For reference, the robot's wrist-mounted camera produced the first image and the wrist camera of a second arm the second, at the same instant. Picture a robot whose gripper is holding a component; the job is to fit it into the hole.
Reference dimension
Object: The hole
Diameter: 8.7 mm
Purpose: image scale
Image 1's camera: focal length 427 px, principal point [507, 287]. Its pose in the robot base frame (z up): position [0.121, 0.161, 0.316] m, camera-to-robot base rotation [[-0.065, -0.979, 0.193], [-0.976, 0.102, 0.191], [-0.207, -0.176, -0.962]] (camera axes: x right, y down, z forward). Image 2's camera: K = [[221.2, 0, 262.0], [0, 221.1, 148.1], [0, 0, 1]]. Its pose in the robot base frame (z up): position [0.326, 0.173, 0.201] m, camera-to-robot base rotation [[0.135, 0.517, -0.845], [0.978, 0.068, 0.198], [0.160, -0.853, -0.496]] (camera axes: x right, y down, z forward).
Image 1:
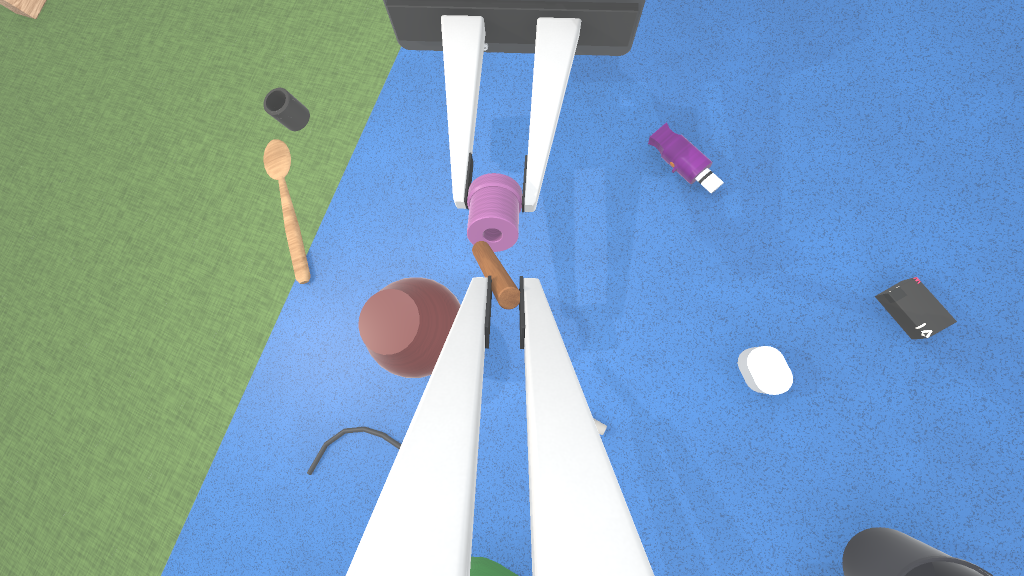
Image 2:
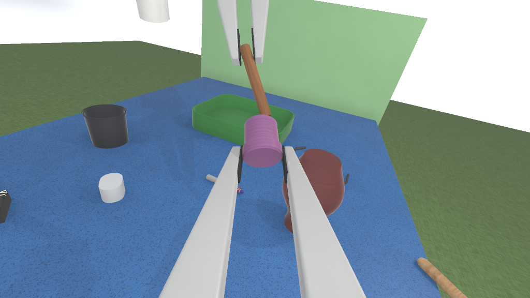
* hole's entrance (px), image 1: [492, 235]
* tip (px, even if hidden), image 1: [481, 249]
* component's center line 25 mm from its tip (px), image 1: [491, 268]
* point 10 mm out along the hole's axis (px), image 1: [491, 252]
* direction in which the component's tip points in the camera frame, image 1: [-0.23, -0.37, 0.90]
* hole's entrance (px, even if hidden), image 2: [260, 125]
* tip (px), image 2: [266, 116]
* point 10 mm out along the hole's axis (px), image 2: [260, 114]
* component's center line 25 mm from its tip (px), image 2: [256, 84]
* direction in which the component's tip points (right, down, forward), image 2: [0.30, 0.95, -0.02]
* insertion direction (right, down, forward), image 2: [0.05, 0.83, -0.55]
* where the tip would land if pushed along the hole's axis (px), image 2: [267, 125]
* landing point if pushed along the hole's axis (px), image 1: [482, 235]

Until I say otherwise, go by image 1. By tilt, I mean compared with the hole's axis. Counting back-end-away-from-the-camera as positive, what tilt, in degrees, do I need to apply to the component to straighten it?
33 degrees

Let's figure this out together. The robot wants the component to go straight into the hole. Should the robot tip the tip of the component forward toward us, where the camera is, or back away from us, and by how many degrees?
Forward toward us, 33 degrees.

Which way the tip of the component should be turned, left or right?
It should be turned to the right.

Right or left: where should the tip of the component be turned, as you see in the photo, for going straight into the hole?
right

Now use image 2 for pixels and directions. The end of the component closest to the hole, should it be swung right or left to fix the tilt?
It should be swung left.
